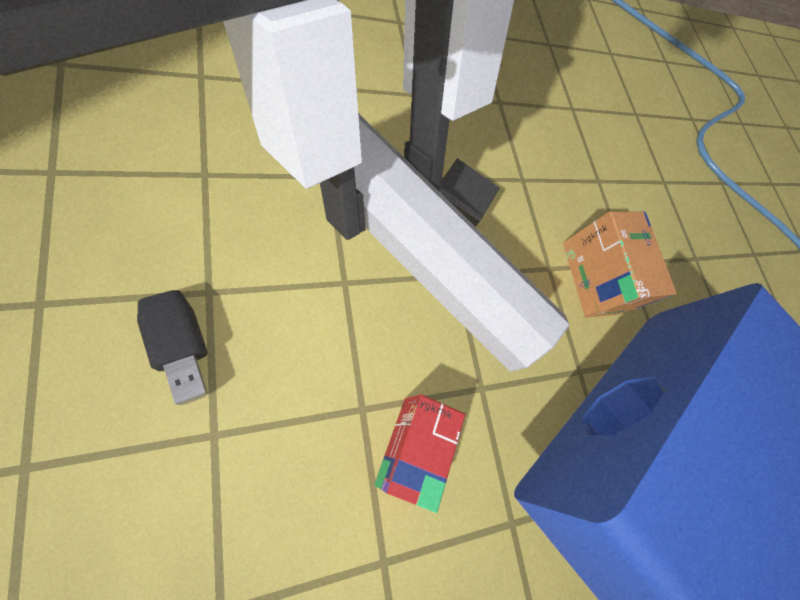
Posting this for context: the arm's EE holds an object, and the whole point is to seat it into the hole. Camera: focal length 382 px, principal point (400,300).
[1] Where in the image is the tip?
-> (539,344)
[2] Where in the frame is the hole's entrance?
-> (620,405)
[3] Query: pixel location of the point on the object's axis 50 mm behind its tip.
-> (421,228)
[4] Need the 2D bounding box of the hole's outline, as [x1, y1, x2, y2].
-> [585, 379, 661, 433]
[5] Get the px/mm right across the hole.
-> 3.6
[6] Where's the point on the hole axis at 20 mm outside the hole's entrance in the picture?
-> (574,351)
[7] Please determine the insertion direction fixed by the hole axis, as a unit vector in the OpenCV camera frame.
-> [0.64, 0.77, -0.07]
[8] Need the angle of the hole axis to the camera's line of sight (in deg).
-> 65 degrees
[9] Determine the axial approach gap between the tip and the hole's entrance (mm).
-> 27 mm
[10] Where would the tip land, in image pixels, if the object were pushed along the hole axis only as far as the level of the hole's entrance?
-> (599,415)
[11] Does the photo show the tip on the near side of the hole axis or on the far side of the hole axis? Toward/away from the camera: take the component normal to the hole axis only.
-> far side
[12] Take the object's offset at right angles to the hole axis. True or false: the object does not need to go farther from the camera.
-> True
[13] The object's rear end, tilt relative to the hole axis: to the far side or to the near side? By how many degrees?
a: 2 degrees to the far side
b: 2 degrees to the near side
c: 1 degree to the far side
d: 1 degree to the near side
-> b
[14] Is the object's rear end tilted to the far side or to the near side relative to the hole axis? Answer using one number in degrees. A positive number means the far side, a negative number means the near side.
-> -2
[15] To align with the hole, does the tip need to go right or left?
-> right
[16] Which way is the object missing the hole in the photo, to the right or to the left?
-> It's missing it to the left.
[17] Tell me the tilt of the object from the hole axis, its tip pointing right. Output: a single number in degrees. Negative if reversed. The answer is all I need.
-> 5
